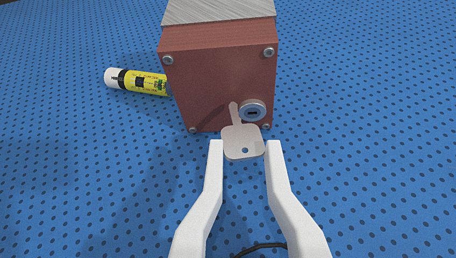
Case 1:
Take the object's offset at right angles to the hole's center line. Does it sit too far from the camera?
No.
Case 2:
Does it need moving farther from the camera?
Yes.
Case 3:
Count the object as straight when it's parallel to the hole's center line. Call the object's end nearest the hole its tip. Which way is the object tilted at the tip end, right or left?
Left
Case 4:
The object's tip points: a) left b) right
a
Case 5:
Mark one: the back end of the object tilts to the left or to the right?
right
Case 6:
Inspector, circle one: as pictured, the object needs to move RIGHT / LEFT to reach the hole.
Right
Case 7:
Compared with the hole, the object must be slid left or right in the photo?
Right
